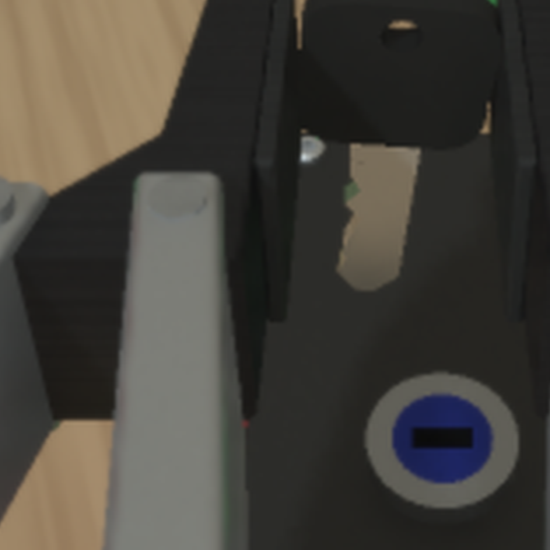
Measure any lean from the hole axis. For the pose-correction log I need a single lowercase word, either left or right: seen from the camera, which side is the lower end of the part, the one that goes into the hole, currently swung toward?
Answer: left
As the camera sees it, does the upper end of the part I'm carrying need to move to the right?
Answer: No
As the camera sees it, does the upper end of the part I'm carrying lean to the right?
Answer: Yes
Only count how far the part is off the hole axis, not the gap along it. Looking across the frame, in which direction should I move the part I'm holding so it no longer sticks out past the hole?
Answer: To the right.
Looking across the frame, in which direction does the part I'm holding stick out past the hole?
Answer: To the left.
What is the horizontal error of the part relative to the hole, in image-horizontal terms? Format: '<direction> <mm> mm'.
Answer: left 9.7 mm
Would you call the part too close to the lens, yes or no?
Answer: Yes
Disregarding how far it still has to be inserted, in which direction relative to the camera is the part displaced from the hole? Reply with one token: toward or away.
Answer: toward
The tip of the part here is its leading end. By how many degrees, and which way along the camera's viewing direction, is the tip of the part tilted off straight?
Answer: 4° away from the camera
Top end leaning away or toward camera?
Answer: toward
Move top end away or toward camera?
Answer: away
